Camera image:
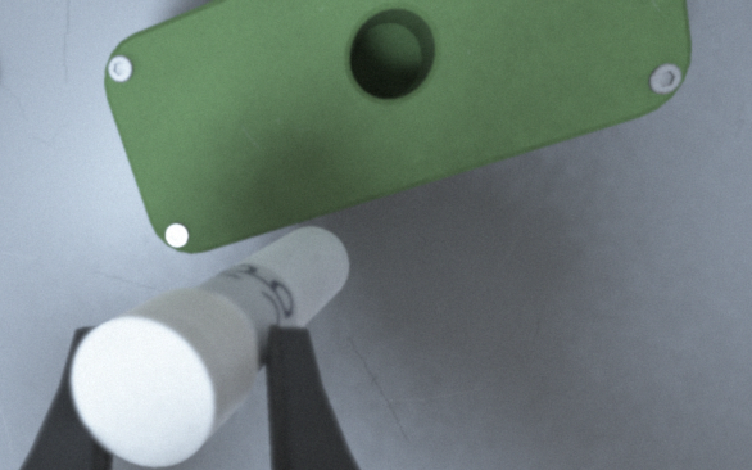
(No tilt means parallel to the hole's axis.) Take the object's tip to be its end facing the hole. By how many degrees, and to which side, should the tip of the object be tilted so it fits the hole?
12° to the left
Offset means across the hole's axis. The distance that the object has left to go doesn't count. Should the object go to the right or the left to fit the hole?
It should go to the right.
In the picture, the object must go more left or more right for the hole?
More right
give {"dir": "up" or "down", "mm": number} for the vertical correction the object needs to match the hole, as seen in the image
{"dir": "up", "mm": 38.5}
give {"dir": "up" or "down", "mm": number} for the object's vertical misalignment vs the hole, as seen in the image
{"dir": "down", "mm": 38.5}
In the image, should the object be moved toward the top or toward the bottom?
Top
